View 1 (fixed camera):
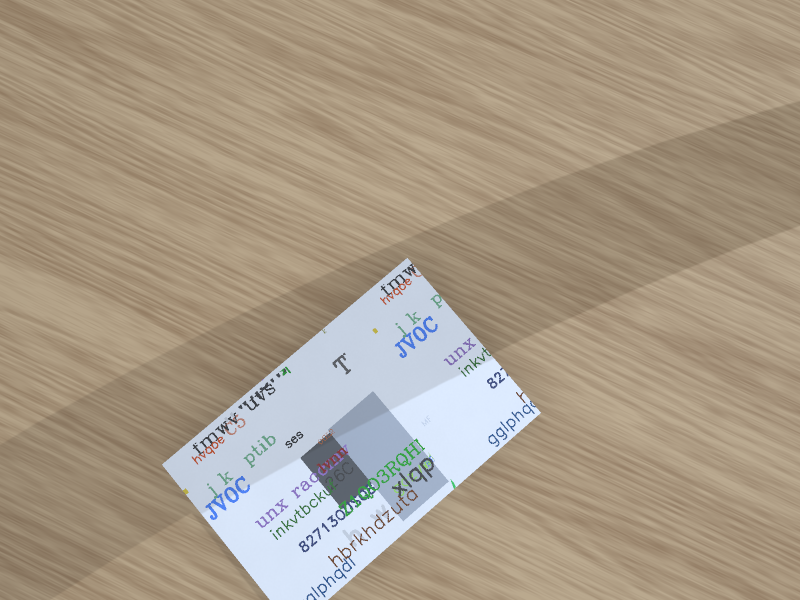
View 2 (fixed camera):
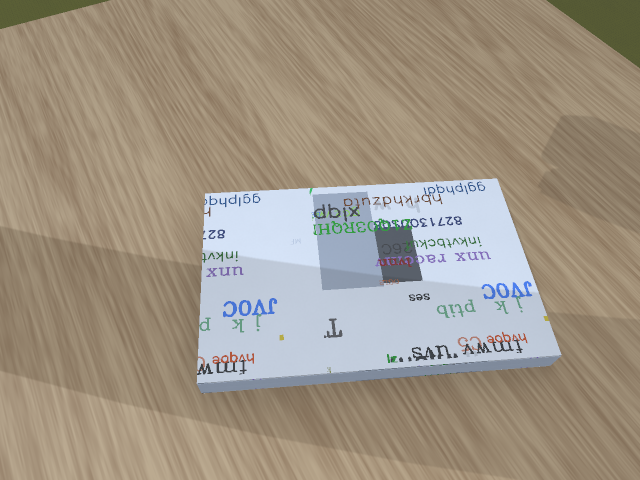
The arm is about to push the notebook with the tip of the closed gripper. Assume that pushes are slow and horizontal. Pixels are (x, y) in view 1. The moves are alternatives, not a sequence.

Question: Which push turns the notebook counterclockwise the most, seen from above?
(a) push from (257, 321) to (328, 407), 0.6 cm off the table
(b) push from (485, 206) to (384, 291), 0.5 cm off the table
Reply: (b)

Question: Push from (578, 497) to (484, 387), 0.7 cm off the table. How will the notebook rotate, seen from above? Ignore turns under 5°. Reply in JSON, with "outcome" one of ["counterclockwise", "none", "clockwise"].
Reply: {"outcome": "counterclockwise"}

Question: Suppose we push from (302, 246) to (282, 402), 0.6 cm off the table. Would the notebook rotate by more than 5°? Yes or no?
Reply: Yes

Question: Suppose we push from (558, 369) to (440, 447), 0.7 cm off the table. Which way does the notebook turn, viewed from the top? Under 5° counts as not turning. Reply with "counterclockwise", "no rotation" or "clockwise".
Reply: clockwise

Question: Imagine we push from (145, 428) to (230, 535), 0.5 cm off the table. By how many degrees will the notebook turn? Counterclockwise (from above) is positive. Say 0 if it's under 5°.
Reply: 26

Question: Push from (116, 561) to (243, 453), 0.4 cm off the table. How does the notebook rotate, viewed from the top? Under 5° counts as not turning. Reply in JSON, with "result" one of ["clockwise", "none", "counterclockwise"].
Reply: {"result": "clockwise"}

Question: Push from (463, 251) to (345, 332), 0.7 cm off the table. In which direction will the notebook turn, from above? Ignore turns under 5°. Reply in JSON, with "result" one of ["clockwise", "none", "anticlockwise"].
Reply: {"result": "anticlockwise"}
